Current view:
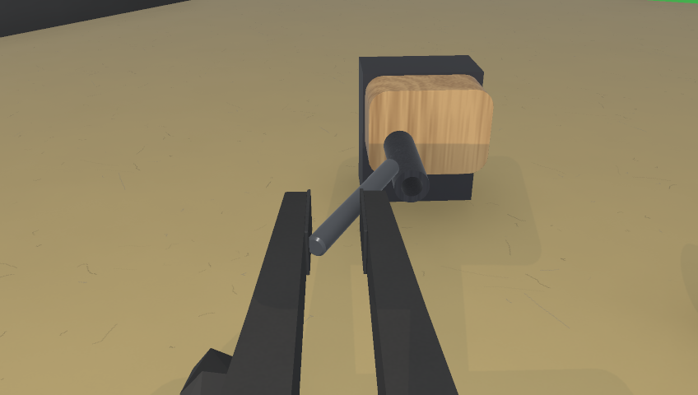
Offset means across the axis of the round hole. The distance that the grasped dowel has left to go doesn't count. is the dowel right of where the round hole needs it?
no
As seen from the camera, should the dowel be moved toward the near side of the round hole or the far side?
far
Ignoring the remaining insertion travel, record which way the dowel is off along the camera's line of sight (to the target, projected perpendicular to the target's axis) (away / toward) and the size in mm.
Toward, 11 mm
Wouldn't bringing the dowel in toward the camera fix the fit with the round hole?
No
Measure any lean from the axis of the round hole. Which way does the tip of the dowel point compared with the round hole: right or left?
Right
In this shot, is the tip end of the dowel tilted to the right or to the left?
It's tilted to the right.
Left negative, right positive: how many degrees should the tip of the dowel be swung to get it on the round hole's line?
-26.0°
